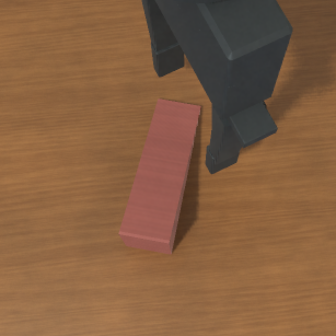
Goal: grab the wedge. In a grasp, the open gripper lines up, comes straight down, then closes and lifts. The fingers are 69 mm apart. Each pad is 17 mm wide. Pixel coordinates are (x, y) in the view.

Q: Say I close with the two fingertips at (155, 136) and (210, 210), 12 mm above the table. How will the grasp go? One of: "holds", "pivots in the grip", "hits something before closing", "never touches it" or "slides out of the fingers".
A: hits something before closing
